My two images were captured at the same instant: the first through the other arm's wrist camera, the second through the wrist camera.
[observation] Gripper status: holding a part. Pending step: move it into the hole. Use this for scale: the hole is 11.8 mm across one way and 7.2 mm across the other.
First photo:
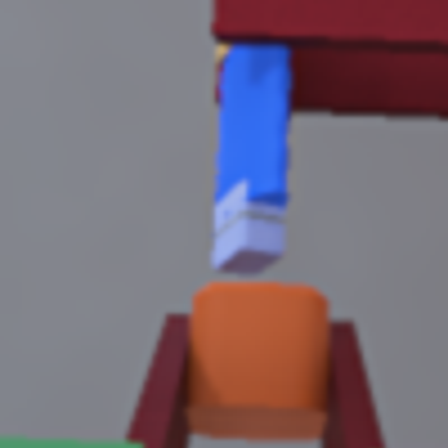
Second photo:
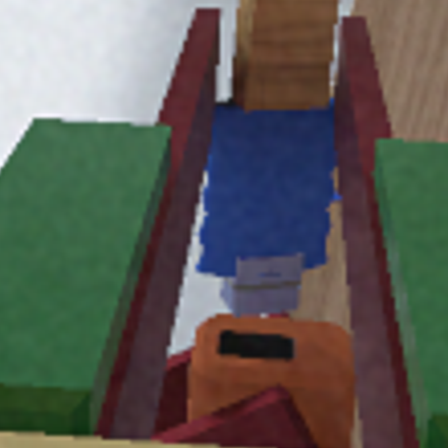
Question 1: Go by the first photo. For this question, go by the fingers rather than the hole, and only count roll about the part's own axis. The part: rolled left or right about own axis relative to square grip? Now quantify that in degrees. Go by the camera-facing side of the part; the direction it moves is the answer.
Right, 22°
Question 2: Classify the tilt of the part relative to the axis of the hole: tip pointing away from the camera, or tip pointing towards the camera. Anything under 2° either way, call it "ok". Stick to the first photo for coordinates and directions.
ok
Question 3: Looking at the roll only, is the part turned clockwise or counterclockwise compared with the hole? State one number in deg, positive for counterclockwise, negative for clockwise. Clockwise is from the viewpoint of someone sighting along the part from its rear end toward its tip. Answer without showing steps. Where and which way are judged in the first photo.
22
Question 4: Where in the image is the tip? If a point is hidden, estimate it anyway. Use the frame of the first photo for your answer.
(248, 262)
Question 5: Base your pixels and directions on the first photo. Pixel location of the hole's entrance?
(270, 300)
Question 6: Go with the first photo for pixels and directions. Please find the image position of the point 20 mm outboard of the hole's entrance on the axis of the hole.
(275, 166)
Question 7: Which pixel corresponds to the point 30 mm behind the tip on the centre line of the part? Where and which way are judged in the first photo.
(254, 71)
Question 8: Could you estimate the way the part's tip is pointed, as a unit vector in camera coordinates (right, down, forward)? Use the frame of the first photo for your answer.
[-0.04, 0.95, -0.32]
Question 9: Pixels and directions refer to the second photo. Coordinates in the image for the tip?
(259, 303)
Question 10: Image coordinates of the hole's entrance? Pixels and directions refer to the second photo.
(256, 345)
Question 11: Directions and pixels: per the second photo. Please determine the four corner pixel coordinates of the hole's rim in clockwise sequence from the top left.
(220, 330), (293, 336), (293, 361), (217, 354)
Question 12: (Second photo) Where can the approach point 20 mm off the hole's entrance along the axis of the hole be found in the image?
(265, 227)
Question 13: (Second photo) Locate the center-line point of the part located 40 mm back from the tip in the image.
(282, 63)
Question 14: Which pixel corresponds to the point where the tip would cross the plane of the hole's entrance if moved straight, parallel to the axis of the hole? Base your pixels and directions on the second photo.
(256, 334)
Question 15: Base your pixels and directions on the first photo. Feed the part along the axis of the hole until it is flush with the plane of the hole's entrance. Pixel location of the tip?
(246, 299)
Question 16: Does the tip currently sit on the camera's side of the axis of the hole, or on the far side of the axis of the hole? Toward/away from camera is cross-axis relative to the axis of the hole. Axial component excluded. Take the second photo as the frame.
Far side
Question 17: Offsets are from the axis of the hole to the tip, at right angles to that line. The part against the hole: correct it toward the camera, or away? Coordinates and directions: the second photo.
toward the camera
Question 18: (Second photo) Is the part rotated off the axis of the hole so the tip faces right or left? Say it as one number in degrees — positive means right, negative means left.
-1
